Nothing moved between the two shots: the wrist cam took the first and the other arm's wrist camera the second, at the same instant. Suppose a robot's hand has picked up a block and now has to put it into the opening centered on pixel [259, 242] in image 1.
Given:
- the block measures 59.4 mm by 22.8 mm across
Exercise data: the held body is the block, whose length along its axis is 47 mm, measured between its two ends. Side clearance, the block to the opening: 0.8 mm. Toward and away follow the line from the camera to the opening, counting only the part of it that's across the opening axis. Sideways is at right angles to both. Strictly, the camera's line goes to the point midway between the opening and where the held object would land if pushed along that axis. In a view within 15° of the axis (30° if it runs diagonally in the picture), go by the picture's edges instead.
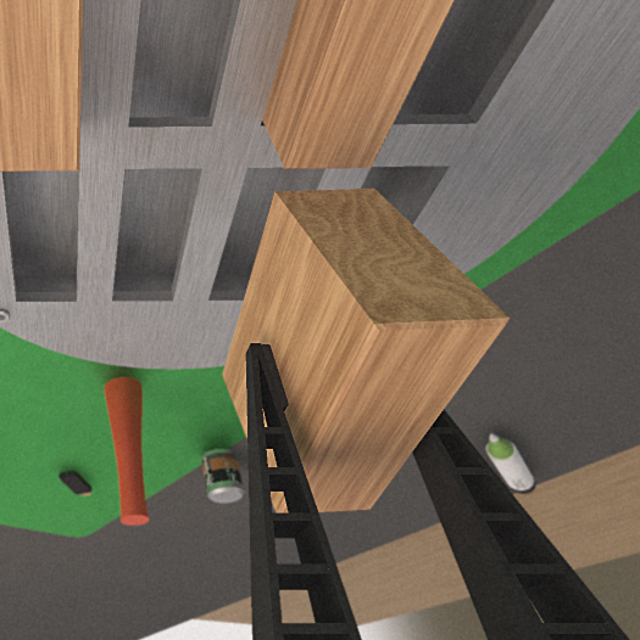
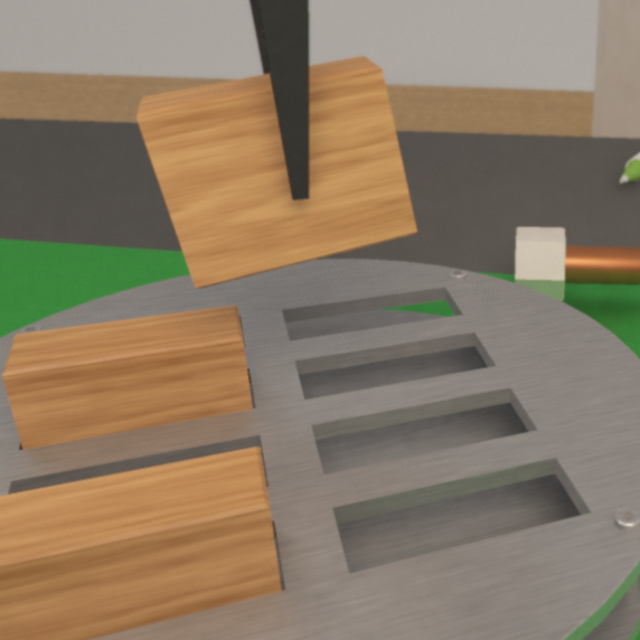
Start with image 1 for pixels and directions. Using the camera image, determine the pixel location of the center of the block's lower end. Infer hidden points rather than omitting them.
(286, 292)
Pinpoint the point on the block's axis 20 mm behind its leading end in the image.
(317, 344)
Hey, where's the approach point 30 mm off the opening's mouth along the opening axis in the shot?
(281, 304)
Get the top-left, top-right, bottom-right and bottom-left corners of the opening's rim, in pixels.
(247, 167), (326, 167), (269, 300), (208, 300)
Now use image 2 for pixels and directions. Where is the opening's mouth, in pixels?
(395, 363)
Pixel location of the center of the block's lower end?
(306, 248)
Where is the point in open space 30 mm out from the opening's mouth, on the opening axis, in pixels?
(391, 280)
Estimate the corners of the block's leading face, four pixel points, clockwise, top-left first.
(199, 261), (398, 212), (414, 234), (199, 288)
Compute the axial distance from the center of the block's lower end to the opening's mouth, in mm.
49.0
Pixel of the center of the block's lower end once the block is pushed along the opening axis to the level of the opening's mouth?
(321, 395)
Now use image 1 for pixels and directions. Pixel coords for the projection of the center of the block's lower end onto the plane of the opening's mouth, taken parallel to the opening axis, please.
(246, 181)
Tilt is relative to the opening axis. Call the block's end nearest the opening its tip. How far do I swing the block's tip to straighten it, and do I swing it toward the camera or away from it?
6°, toward the camera
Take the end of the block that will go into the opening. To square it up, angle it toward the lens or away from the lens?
Toward the lens
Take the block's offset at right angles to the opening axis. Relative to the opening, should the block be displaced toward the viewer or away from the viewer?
Away from the viewer
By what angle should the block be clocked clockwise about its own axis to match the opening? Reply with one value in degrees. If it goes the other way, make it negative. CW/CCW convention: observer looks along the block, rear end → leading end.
-1
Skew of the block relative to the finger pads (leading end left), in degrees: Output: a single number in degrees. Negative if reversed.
3
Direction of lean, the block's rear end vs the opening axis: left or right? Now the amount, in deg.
7 degrees right
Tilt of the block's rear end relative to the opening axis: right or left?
Right
